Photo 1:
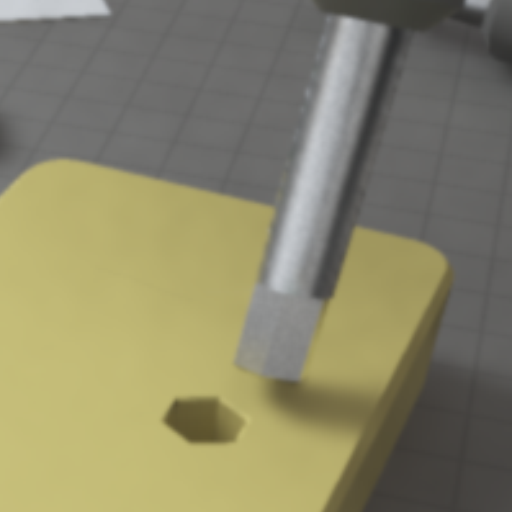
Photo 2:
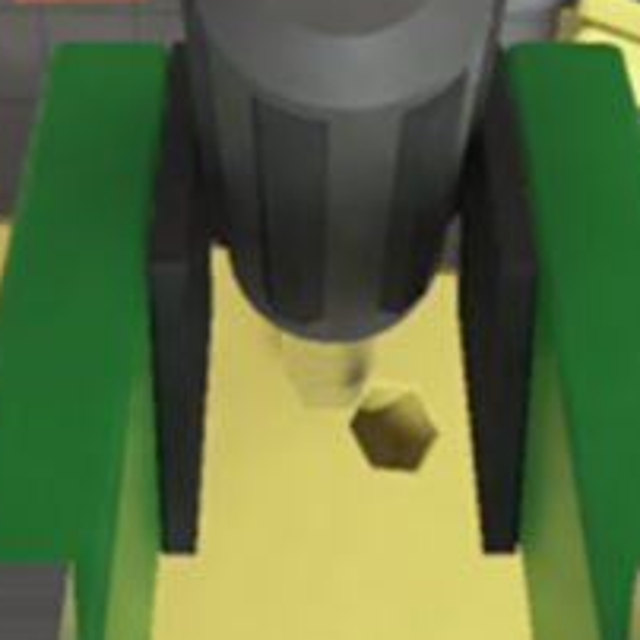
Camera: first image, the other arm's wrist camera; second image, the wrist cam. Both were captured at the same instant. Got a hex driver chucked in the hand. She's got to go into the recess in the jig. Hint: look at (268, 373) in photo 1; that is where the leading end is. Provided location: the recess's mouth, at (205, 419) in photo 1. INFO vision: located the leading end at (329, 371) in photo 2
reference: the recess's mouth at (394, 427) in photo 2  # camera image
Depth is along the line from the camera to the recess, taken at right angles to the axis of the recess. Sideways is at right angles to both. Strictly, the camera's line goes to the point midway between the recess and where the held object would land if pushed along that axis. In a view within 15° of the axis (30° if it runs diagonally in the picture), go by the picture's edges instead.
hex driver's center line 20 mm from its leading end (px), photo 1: (319, 198)
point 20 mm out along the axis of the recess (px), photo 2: (479, 383)
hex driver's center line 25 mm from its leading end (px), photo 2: (332, 298)
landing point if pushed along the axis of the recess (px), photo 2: (318, 377)
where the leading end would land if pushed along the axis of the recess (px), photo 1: (264, 393)

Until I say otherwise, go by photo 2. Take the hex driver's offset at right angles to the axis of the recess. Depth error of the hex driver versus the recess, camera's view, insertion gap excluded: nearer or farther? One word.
nearer

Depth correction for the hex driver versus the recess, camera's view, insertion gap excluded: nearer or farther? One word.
farther

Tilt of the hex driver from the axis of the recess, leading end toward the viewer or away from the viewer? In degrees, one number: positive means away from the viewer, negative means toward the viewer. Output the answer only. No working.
17.6

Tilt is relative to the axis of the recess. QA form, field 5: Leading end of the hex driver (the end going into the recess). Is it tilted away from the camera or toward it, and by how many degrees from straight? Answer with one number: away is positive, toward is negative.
17.6°

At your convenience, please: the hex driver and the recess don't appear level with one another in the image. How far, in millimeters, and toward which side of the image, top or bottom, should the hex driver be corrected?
Toward the bottom, 8.0 mm

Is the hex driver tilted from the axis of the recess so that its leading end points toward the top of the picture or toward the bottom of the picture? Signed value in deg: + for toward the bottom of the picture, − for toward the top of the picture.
11.3

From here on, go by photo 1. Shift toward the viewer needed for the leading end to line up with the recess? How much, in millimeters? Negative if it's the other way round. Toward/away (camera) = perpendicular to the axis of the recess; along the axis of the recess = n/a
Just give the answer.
7.0

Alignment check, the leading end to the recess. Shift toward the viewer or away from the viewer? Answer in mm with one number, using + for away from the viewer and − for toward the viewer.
-7.0

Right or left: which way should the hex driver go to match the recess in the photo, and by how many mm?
Left, 6.0 mm
